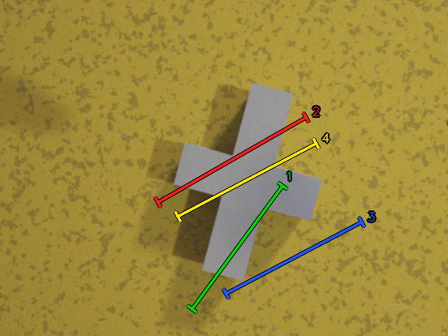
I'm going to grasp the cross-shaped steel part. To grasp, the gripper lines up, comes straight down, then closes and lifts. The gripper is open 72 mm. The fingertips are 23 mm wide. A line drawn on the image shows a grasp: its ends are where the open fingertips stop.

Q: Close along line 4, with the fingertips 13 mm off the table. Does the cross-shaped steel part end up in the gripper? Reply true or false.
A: true
